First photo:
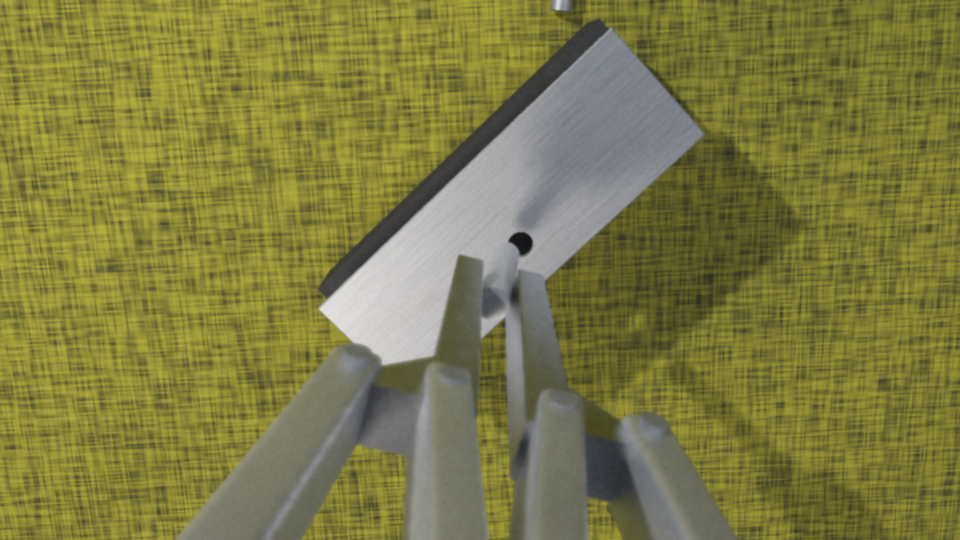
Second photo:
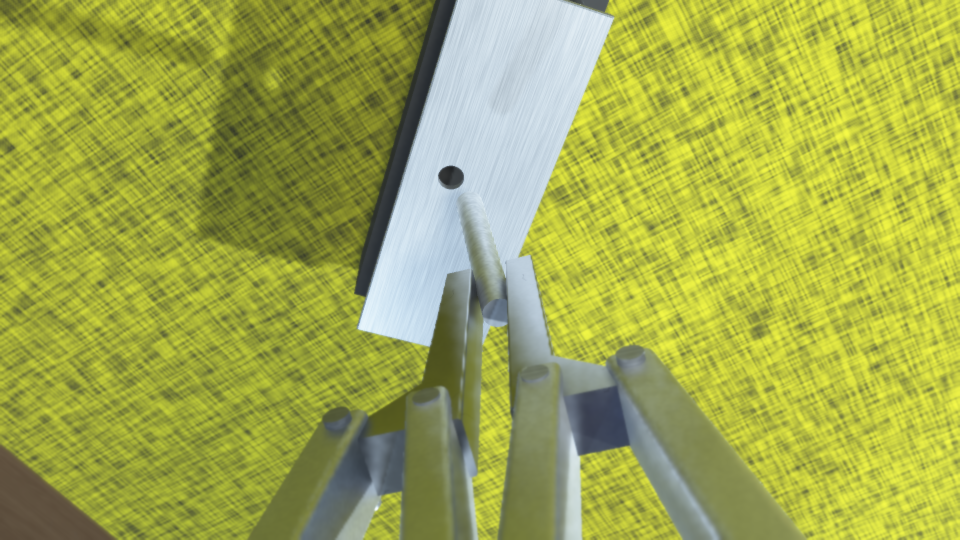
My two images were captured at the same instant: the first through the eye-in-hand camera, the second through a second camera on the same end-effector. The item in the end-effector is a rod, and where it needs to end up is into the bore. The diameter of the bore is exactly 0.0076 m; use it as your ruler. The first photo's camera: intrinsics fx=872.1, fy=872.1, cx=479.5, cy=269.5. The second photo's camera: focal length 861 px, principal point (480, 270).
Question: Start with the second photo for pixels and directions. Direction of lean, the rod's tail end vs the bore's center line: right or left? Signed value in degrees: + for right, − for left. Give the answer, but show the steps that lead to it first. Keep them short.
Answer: Tip at (469, 203)
50 mm back along its center line: (496, 302)
If it were straight, that would be at (472, 309)
The difference has a component of 23.8 px right
At about 4.62 px/mm, that's 23.8 / 4.62 = 5.2 mm
Its tail end leans asin(5.2 / 50) = 6° that way, so its tip points left
So: 6
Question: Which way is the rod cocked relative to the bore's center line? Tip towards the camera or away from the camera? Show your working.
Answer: Tip at (469, 203)
50 mm back along its center line: (496, 302)
If it were straight, that would be at (472, 309)
The difference has a component of 6.1 px towards the camera
At about 3.84 px/mm, that's 6.1 / 3.84 = 1.6 mm
Its tail end leans asin(1.6 / 50) = 2° that way, so its tip points away from the camera
So: away
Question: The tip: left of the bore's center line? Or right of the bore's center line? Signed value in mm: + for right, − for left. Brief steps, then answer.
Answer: Tip at (469, 203), bore at (451, 177)
Gap along the axis ≈ 19.5 mm
Pushed straight in, it lands at (468, 172)
Its miss has a component of 17.6 px right
Scale that way ≈ 3.5 px/mm
Offset = 17.6 / 3.5 = 5.0 mm
So: 5.0
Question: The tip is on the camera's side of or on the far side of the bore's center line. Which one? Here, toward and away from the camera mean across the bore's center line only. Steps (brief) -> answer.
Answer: The second photo: tip at (469, 203), bore at (451, 177)
The first photo: tip at (506, 255), bore at (520, 244)
Let g be the gap along the axis, d the offset away from the second photo's camera, and s the offset to the right in the second photo
s ≈ 5.0 mm
In the second photo it looks 6.8 mm out along the axis: 0.43 g + 0.9 d - 0.02 s = 6.8
In the first photo it looks 1.5 mm out along the axis: 0.21 g - 0.65 d - 0.73 s = 1.5
Solving: g = 19.5 mm, d = -1.6 mm
So: camera's side
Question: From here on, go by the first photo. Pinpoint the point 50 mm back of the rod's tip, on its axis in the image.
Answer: (494, 299)
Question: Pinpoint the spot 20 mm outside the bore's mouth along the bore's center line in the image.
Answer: (525, 259)
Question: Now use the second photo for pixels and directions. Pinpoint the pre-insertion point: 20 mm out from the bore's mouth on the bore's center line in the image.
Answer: (450, 210)
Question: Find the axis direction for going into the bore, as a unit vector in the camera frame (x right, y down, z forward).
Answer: [-0.02, -0.52, 0.85]
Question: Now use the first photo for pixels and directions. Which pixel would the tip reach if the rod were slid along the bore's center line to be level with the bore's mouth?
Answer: (502, 241)
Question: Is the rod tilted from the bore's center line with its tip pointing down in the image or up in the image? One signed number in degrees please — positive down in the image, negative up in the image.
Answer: 1
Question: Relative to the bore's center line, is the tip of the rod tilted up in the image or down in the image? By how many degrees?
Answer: down, 1 degree
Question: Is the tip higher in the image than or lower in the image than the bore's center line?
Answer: higher
